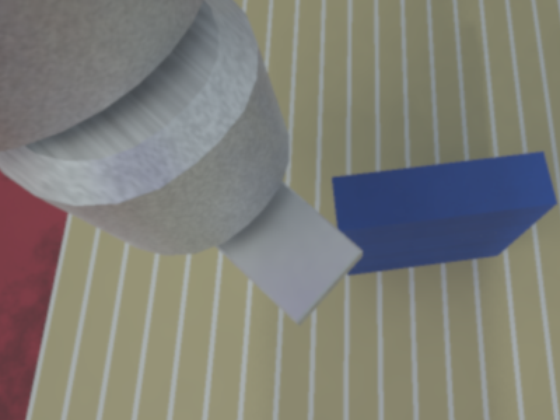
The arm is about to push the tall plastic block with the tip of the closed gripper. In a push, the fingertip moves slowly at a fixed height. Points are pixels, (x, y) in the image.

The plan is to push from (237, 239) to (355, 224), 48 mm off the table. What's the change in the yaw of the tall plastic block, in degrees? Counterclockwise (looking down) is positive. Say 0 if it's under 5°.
0
